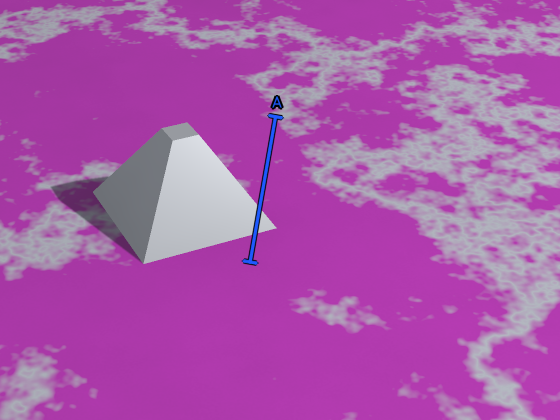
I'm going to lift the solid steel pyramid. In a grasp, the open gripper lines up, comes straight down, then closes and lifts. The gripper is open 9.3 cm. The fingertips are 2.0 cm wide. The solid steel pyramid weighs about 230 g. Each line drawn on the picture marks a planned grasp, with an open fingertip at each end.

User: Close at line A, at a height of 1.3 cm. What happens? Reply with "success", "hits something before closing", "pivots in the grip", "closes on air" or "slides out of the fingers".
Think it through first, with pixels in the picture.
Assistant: Open fingertips: [250, 262] and [275, 116]
Way in: clear.
The fingers overlap it by 0.3 cm from their tips.
They meet a corner or a slope.
That's too steep for friction to hold.
Answer: slides out of the fingers
